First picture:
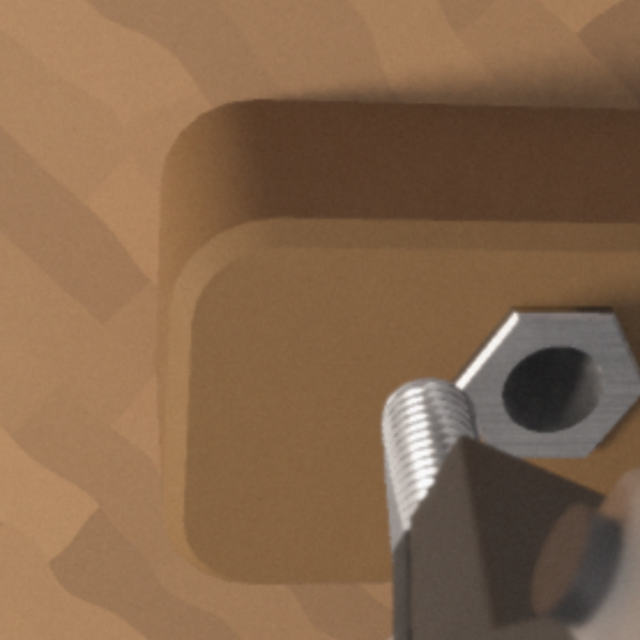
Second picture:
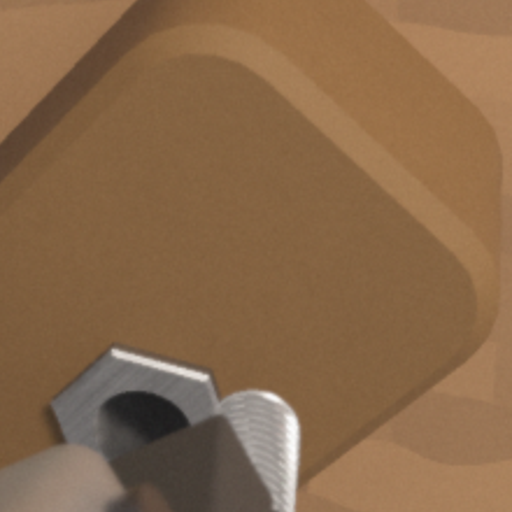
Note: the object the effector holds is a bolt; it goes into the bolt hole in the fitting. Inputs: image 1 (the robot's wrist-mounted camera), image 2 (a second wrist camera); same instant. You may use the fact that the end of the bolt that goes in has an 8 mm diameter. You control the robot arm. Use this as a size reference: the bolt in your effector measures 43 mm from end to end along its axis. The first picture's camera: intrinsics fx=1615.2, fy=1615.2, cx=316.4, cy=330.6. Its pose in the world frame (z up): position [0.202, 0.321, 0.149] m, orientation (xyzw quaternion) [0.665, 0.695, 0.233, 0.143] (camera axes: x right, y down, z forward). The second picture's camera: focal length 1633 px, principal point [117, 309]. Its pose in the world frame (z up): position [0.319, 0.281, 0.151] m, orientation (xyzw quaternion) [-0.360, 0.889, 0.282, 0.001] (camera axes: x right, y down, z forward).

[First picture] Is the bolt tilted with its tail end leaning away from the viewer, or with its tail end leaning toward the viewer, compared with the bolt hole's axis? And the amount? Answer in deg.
toward, 3°
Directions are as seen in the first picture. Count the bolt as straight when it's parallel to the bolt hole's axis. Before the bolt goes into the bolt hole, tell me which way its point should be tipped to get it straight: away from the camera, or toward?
Toward
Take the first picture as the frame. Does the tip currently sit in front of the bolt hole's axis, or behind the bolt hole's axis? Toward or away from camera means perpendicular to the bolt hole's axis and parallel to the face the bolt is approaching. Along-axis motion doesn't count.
in front
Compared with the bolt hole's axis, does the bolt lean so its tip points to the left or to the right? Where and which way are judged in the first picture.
right
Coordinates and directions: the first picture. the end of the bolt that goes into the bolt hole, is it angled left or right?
right
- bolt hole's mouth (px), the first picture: [553, 390]
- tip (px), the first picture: [428, 414]
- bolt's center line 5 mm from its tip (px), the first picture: [432, 449]
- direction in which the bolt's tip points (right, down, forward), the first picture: [-0.01, -0.51, 0.86]
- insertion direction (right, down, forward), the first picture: [-0.11, -0.51, 0.85]
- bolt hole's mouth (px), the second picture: [142, 433]
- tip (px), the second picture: [253, 428]
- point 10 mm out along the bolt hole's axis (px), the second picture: [120, 498]
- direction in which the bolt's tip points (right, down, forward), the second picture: [0.14, -0.44, 0.89]
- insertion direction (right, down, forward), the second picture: [0.21, -0.50, 0.84]
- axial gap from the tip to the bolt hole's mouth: 9 mm
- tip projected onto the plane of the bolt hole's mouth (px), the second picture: [267, 373]
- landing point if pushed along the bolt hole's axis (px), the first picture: [411, 360]
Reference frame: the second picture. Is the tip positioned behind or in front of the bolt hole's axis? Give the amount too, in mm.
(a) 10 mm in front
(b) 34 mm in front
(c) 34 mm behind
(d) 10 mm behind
a
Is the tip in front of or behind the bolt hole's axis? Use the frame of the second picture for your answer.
in front
